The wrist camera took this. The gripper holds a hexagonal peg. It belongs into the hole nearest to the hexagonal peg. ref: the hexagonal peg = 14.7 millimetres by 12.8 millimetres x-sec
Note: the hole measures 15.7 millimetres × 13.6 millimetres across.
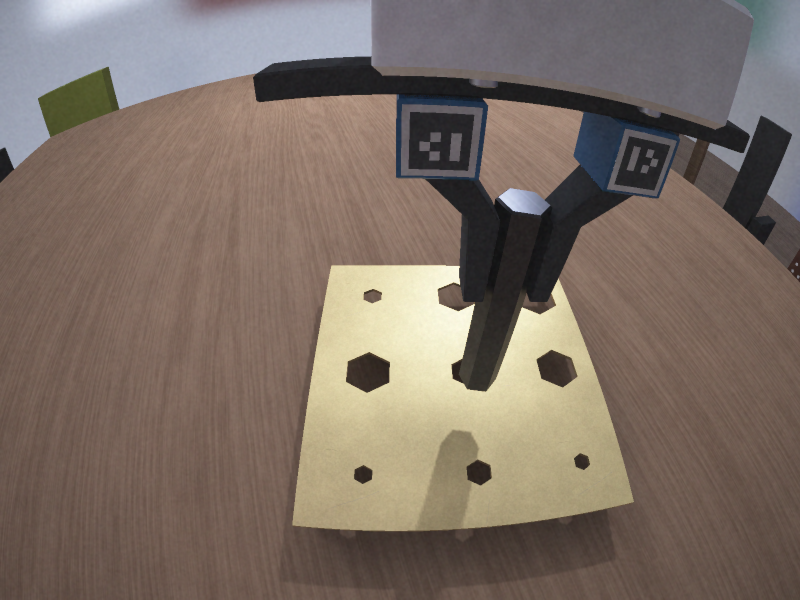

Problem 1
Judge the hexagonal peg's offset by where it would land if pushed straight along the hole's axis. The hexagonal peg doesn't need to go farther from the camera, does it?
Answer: Yes, it does.
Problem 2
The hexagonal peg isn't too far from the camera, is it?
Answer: No, it isn't.
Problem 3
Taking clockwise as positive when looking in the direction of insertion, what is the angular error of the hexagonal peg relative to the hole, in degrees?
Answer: -20°
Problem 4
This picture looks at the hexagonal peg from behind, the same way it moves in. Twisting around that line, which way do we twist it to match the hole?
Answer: Clockwise.
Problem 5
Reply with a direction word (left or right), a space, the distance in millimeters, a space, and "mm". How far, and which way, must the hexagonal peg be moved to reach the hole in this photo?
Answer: left 4.8 mm
